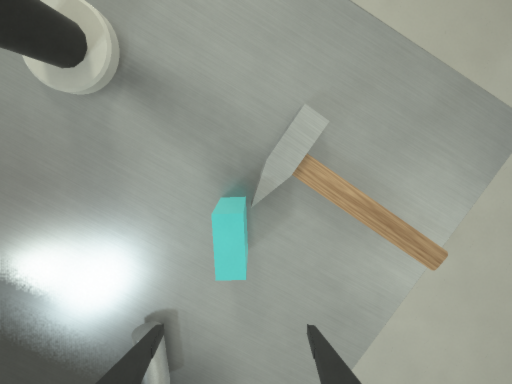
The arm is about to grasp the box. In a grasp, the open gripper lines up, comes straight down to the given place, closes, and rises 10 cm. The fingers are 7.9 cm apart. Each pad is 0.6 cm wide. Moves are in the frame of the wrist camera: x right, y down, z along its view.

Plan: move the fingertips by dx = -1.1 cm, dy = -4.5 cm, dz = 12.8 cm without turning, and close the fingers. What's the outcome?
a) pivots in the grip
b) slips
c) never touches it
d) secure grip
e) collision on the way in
d
